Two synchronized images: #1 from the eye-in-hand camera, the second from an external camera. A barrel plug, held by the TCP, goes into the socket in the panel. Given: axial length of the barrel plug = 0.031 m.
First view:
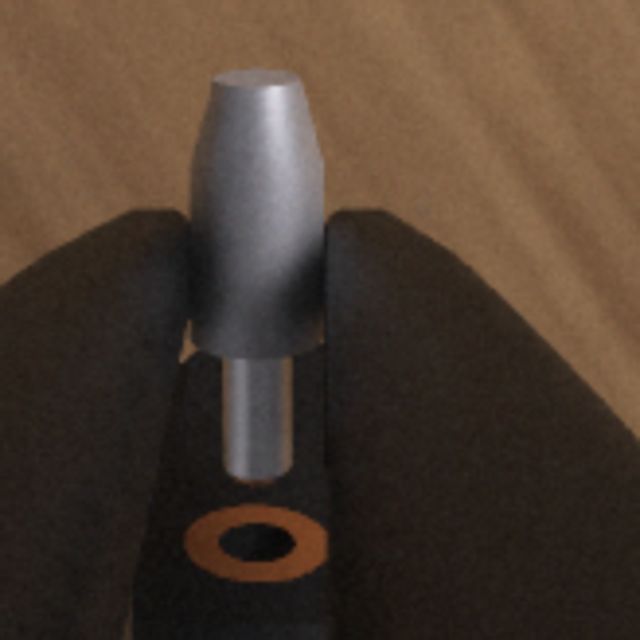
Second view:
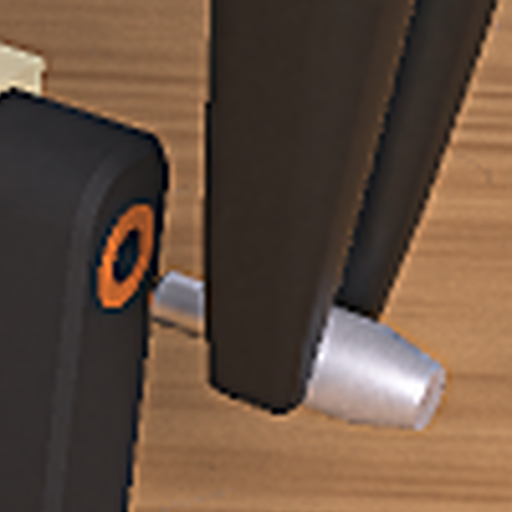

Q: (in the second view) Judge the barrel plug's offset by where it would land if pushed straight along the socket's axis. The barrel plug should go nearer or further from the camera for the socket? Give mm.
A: Nearer, 1.8 mm.
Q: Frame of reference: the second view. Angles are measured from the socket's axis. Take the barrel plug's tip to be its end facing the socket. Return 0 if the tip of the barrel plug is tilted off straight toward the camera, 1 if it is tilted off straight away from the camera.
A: 0
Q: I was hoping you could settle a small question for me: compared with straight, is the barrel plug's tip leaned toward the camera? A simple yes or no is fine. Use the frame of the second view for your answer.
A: Yes
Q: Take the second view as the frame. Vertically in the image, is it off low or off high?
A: Low
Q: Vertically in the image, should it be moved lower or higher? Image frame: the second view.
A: Higher
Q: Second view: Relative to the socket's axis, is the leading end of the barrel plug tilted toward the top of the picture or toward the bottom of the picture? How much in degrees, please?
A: up, 1 degree
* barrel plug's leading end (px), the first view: (257, 474)
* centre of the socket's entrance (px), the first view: (257, 542)
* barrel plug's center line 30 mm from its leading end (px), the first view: (257, 95)
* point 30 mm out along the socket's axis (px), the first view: (272, 160)
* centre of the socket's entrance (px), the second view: (126, 256)
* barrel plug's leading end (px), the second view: (156, 294)
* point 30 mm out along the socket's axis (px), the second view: (385, 347)
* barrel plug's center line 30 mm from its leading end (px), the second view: (418, 394)
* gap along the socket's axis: 3.8 mm
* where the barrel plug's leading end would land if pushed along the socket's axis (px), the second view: (125, 282)
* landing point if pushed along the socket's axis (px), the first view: (255, 521)
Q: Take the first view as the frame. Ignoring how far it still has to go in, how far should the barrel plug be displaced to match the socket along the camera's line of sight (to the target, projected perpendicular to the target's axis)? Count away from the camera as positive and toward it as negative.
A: -3.2 mm
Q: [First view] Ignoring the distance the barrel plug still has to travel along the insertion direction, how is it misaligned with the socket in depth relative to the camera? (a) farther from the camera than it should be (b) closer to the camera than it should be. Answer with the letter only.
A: a
